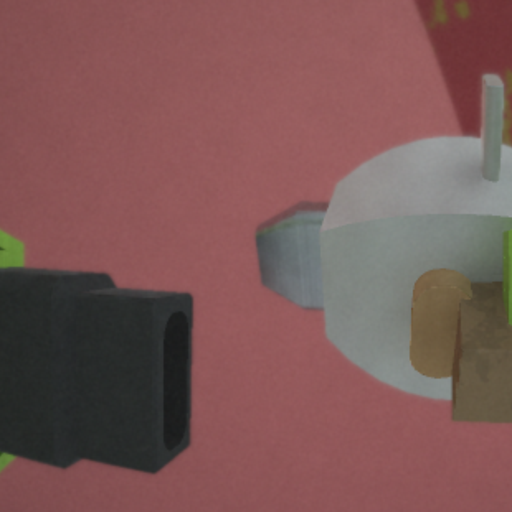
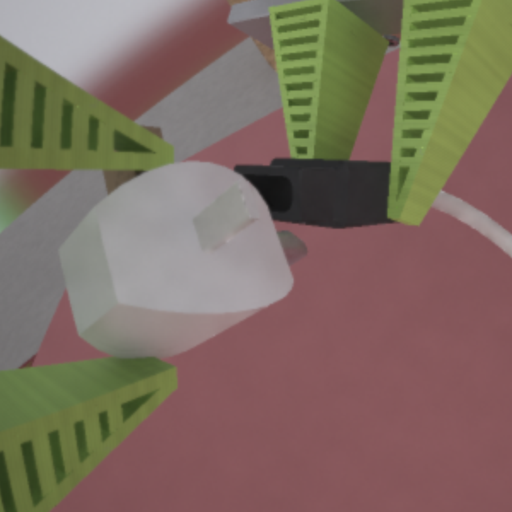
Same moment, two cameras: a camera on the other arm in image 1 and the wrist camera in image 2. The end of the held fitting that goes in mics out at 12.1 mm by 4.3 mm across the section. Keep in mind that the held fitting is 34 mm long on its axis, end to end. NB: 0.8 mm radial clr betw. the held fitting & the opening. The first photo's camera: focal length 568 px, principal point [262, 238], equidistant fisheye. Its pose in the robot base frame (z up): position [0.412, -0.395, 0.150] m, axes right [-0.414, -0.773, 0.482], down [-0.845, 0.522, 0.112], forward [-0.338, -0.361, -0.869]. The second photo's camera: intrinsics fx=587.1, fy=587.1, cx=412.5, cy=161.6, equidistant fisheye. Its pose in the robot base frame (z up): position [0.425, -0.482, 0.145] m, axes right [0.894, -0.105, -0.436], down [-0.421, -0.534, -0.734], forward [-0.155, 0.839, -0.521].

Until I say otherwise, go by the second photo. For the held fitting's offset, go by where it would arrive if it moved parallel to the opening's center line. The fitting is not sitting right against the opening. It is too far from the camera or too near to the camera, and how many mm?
Too near to the camera, by 11 mm.
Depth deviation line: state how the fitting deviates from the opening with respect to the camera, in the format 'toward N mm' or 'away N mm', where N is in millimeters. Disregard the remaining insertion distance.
toward 11 mm
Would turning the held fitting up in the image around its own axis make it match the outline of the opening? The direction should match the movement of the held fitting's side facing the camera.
No
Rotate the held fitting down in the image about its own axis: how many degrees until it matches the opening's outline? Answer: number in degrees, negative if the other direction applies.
31
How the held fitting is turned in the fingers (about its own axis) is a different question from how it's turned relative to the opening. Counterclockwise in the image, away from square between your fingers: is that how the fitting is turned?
Yes
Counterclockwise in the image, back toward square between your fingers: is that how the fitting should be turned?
No
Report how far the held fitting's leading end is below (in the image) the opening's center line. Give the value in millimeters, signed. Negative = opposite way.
10
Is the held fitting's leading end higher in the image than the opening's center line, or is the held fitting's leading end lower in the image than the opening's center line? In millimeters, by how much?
Lower, 10 mm
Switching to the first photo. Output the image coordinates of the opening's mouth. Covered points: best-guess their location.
[176, 381]
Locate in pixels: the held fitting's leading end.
[261, 255]
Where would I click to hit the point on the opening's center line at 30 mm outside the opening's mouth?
[493, 405]
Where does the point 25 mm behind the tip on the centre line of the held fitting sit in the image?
[499, 264]
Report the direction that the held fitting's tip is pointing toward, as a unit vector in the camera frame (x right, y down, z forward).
[-0.96, -0.03, 0.28]
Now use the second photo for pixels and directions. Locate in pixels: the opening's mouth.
[263, 192]
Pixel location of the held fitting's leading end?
[291, 256]
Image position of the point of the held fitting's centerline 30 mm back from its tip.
[112, 271]
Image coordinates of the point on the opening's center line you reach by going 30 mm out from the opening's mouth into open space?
[106, 195]
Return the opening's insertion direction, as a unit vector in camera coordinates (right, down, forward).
[0.54, 0.02, 0.84]
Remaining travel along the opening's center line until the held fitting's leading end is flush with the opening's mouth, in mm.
6 mm
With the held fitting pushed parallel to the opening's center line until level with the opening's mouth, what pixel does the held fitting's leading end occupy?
[317, 252]
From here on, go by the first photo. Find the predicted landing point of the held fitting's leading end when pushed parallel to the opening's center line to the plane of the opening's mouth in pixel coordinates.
[209, 253]
